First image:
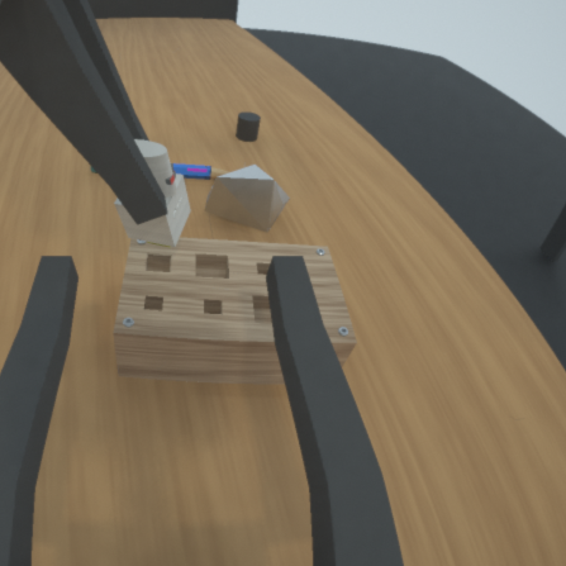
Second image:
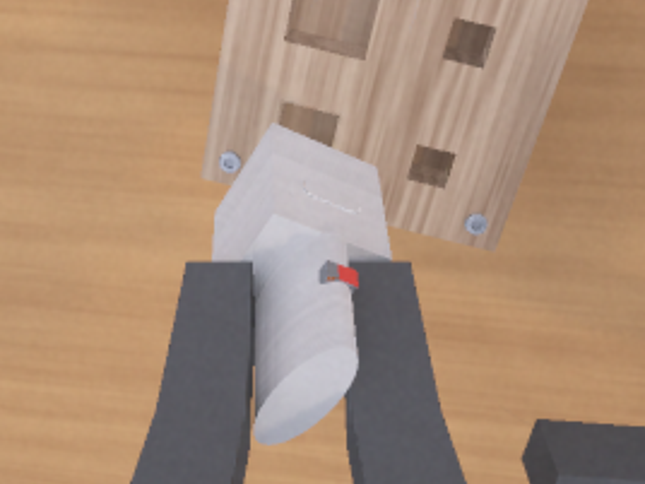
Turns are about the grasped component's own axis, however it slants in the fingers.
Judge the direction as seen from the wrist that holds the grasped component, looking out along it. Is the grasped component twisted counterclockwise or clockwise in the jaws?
Clockwise
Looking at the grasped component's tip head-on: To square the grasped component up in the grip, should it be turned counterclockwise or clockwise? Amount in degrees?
29° clockwise
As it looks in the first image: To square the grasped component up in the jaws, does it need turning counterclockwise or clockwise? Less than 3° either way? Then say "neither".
Counterclockwise
